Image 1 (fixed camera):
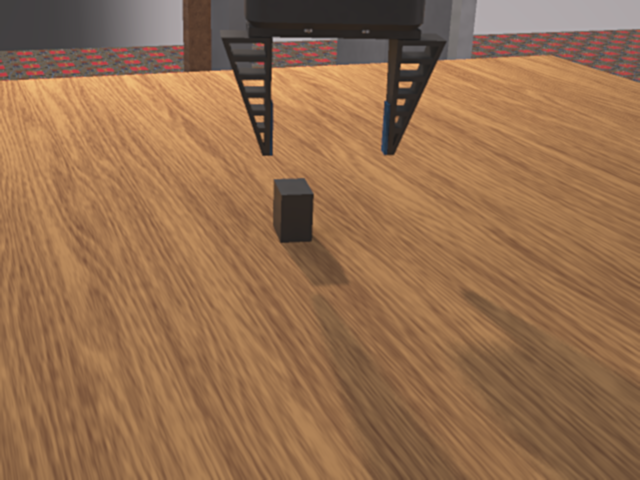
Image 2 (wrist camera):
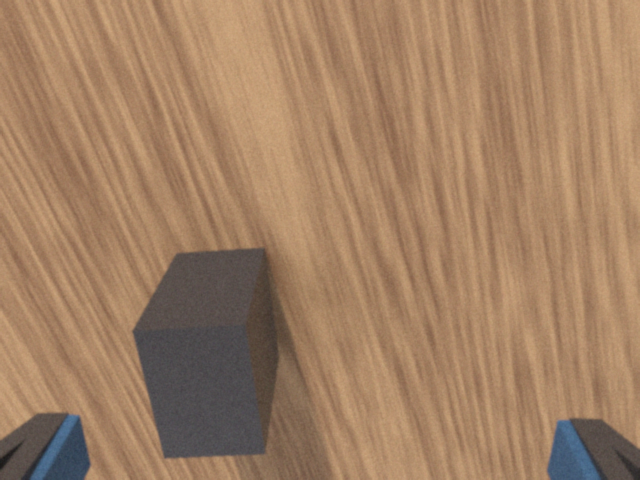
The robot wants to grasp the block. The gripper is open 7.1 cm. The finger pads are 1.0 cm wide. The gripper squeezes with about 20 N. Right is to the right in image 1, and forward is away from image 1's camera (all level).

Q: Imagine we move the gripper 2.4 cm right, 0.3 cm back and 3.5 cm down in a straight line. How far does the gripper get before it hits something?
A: About 2.5 cm
